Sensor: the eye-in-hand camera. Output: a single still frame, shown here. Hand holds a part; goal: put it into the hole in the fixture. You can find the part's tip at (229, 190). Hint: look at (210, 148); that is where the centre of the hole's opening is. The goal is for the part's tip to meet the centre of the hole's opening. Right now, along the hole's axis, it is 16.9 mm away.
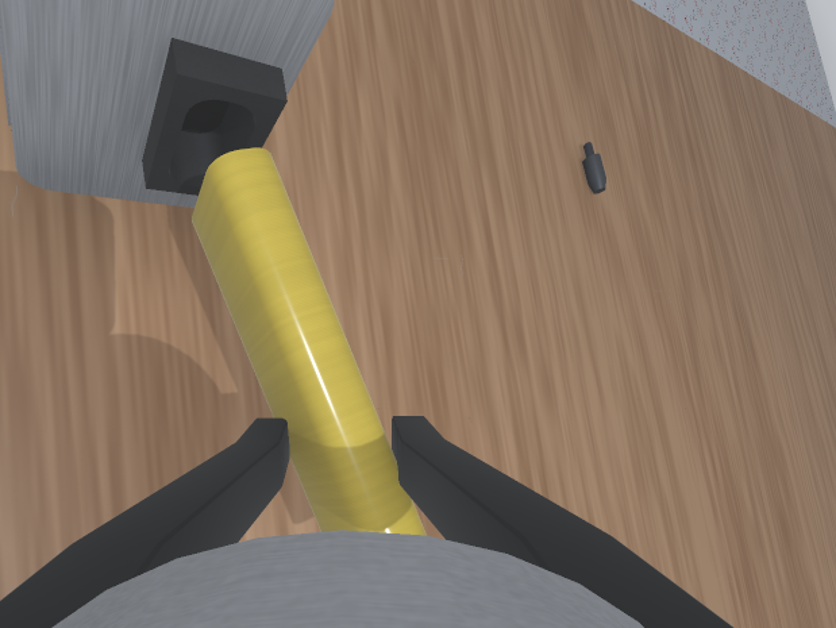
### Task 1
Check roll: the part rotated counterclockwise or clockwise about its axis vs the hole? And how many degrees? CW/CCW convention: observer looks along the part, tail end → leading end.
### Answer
Counterclockwise, 4°
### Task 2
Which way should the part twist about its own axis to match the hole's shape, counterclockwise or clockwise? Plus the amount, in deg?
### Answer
Clockwise, 4°
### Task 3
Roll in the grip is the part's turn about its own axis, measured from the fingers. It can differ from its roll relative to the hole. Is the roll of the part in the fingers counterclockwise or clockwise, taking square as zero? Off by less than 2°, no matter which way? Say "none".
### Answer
Clockwise
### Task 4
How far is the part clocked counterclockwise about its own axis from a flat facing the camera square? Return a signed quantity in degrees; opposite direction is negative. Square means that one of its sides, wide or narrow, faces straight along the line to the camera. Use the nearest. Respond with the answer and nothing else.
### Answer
-25
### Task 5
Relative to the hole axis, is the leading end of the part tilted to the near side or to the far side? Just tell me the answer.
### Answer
Near side
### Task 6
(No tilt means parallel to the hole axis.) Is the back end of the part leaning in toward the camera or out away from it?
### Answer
away
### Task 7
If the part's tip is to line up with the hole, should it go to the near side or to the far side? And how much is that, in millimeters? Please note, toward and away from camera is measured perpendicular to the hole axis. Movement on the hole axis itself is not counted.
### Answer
Far side, 4.7 mm
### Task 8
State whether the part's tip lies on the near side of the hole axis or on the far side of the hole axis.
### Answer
Near side
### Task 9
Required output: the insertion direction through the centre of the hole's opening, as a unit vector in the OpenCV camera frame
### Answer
[-0.16, -0.98, 0.10]
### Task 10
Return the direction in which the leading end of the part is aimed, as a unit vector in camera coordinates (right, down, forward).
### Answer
[-0.38, -0.92, -0.03]
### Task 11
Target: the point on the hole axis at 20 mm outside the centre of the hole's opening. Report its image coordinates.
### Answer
(219, 209)
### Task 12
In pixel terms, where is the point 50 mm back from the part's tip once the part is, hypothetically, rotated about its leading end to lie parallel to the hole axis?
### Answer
(253, 352)
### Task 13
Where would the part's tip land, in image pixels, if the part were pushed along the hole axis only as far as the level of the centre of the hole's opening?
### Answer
(221, 137)
